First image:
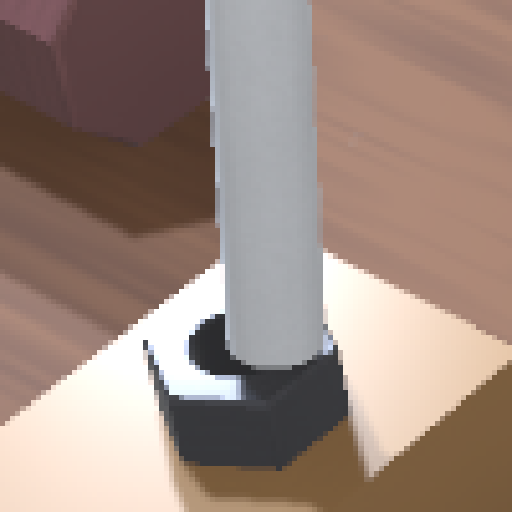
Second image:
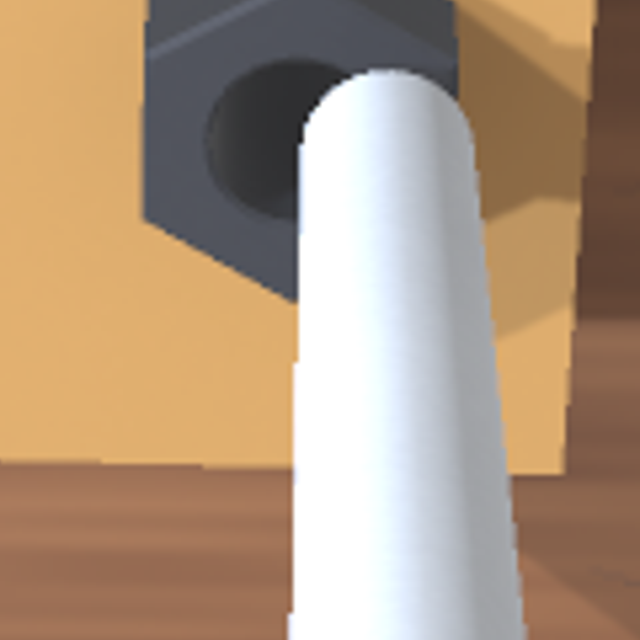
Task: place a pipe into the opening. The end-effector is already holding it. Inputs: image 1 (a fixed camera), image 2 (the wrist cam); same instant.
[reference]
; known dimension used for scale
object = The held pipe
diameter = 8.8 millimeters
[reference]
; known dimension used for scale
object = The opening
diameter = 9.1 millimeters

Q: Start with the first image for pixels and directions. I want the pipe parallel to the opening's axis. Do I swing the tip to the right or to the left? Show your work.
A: Tip at (276, 340)
30 mm back along its center line: (260, 48)
If it were straight, that would be at (222, 75)
The difference has a component of 42.8 px to the right
At about 12.01 px/mm, that's 42.8 / 12.01 = 3.6 mm
Its back end leans asin(3.6 / 30) = 7° that way, so its tip points to the left
So: Right
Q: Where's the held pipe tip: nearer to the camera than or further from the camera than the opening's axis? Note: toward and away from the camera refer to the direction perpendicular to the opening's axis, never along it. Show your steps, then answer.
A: The first image: tip at (276, 340), opening at (239, 342)
The second image: tip at (387, 155), opening at (298, 144)
Let g be the gap along the axis, d the offset away from the first image's camera, and s the offset to the right in the first image
s ≈ 3.2 mm
In the first image it looks -0.5 mm out along the axis: 0.76 g + 0.65 d = -0.5
In the second image it looks 0.6 mm out along the axis: 0.42 g - 0.59 d - 0.69 s = 0.6
Solving: g = 2.1 mm, d = -3.2 mm
So: Nearer
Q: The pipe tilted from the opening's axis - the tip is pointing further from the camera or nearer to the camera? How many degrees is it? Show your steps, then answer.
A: If it were straight, the pipe would be seen about 49° from end-on
It's seen about 56° from end-on
Its back end leans 56 - 49 = 7° further from the camera, so its tip points nearer to the camera
So: Nearer, 7 degrees
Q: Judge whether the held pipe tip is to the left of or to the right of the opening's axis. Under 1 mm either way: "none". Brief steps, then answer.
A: Tip at (276, 340), opening at (239, 342)
Gap along the axis ≈ 2.1 mm
Pushed straight in, it lands at (279, 357)
Its miss has a component of 35.8 px to the right
Scale that way ≈ 11.07 px/mm
Offset = 35.8 / 11.07 = 3.2 mm
So: Right
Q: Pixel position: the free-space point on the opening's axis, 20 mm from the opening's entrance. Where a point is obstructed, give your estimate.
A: (203, 172)
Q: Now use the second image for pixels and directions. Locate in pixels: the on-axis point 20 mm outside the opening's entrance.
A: (299, 319)
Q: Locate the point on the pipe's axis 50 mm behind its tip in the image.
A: (401, 475)
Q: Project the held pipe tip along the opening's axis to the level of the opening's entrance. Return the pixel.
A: (387, 137)
